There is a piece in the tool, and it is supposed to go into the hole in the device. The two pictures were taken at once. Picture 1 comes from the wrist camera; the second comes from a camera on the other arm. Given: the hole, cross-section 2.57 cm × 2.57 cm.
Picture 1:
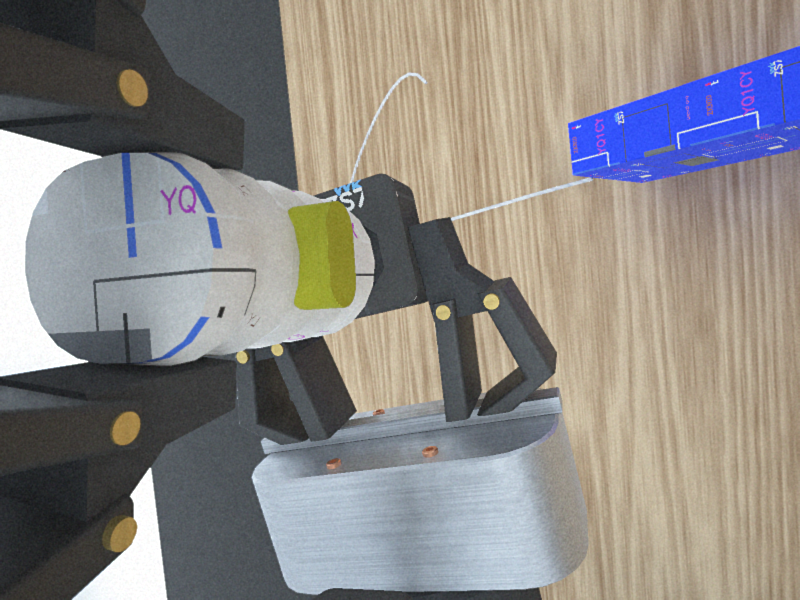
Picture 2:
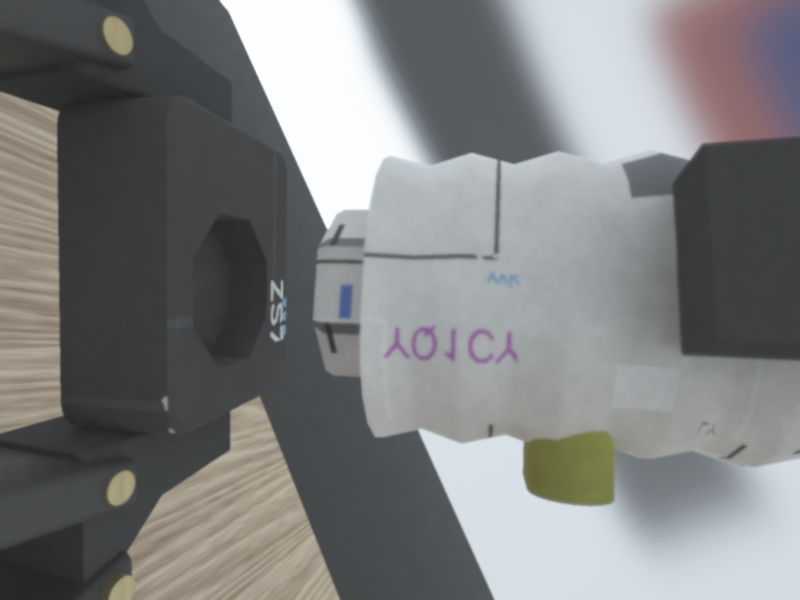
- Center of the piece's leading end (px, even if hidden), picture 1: [313, 269]
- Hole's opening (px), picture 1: [343, 261]
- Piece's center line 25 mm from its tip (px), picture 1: [258, 267]
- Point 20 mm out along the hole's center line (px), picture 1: [311, 258]
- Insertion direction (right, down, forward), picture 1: [0.35, -0.03, 0.94]
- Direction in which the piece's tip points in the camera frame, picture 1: [0.35, -0.03, 0.94]
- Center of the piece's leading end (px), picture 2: [340, 294]
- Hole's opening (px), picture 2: [235, 290]
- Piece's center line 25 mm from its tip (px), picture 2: [496, 299]
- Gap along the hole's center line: 20.3 mm
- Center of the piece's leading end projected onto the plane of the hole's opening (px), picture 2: [225, 291]
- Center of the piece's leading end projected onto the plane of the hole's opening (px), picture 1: [346, 271]
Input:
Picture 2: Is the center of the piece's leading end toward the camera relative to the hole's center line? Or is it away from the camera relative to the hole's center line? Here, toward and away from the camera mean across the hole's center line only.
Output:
Toward
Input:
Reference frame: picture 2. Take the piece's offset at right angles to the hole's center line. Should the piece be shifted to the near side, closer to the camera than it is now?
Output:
No
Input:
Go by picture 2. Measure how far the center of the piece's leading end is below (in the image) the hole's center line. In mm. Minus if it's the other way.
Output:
0.2
